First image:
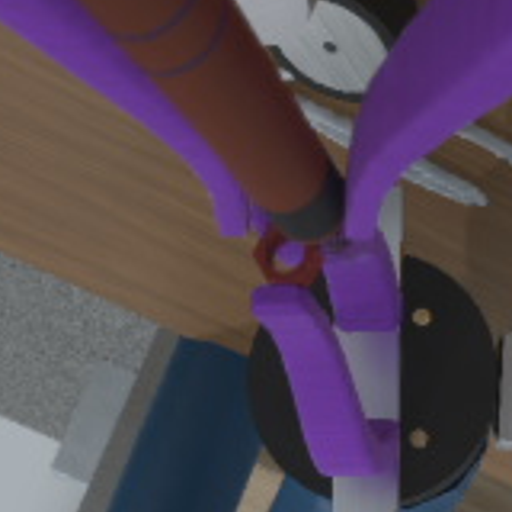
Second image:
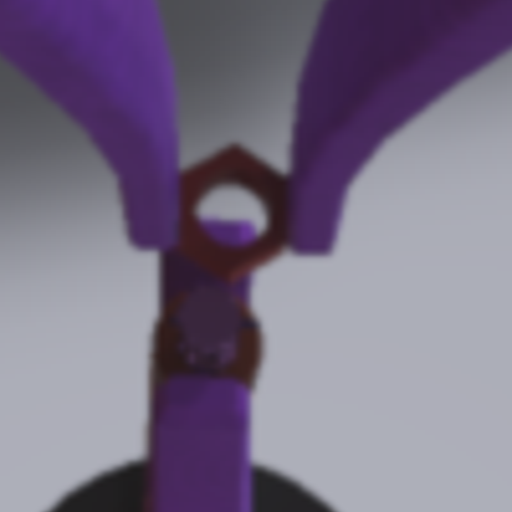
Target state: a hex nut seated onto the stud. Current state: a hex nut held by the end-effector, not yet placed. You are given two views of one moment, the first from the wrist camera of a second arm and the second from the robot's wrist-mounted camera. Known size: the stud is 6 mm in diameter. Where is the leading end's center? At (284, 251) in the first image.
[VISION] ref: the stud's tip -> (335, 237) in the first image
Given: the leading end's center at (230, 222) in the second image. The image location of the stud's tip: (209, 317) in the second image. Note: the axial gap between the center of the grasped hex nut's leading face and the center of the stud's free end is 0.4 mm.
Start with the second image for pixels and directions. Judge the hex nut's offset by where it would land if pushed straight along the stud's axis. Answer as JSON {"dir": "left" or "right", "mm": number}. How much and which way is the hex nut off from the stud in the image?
{"dir": "right", "mm": 2}

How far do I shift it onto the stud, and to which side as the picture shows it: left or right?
2 mm to the left

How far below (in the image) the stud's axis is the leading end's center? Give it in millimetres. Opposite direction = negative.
-8

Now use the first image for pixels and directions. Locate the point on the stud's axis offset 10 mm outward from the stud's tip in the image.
(348, 255)

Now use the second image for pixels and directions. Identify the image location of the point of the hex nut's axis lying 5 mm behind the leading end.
(233, 207)

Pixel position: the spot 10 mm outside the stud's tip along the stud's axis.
(210, 295)

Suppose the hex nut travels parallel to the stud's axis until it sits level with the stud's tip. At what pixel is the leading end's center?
(230, 223)

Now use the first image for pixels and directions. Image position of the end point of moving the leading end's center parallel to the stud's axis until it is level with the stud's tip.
(283, 250)
